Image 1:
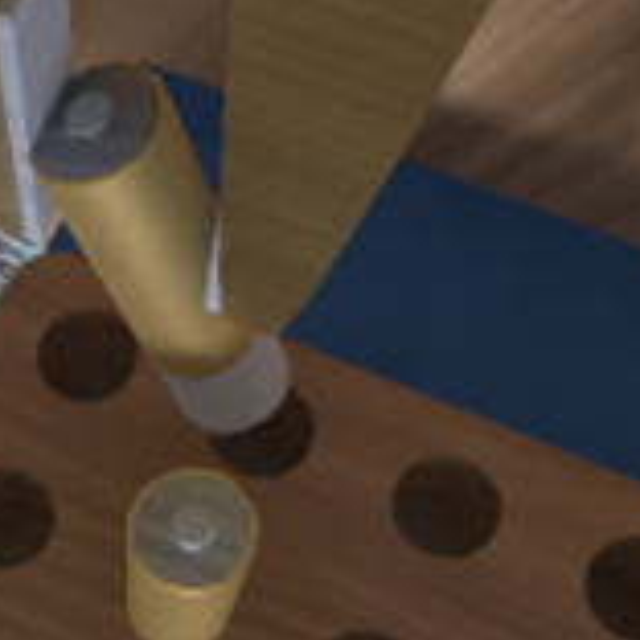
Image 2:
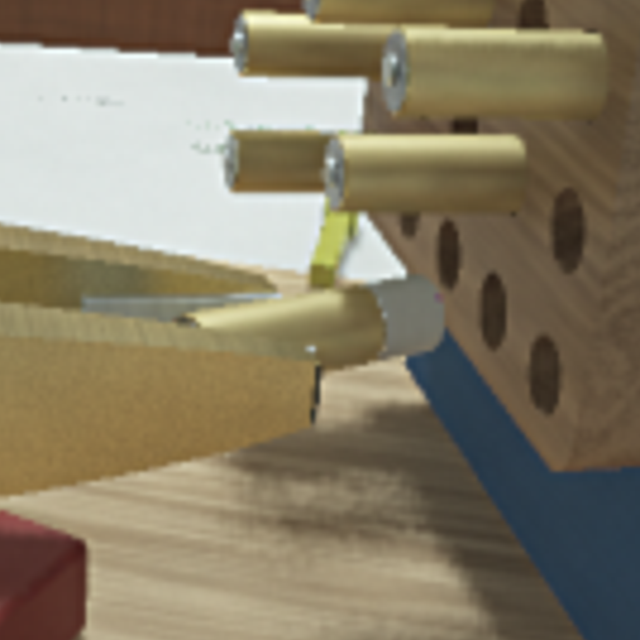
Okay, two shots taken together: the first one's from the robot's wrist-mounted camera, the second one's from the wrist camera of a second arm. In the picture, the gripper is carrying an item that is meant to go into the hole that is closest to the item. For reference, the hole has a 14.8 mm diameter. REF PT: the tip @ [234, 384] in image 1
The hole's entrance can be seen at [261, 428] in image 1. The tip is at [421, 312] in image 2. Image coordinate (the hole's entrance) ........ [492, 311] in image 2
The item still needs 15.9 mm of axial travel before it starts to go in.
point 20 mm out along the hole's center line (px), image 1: [278, 370]
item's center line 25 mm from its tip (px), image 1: [174, 272]
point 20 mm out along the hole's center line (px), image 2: [391, 313]
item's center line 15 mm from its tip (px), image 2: [356, 325]
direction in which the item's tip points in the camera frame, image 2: [0.80, -0.08, 0.59]
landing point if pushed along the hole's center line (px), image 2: [502, 310]
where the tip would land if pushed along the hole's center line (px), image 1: [224, 428]
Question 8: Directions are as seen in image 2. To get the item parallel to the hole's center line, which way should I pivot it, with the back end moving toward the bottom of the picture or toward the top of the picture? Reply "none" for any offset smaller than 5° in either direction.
up
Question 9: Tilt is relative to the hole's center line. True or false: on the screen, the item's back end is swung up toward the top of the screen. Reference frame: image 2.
False
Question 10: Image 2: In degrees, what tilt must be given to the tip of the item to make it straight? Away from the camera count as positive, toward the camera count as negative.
-20°
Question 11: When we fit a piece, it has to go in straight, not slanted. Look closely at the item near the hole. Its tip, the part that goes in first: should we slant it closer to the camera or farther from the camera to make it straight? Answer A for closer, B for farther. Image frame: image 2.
A
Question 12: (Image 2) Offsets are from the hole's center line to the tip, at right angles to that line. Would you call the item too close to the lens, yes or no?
Yes
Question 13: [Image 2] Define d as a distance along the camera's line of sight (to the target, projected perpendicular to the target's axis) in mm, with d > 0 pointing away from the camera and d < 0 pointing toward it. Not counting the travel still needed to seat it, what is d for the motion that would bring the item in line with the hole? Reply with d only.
5.1
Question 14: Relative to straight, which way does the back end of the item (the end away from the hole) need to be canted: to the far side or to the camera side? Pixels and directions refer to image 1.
Camera side
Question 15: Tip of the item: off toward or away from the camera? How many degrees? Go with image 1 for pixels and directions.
Toward, 3°
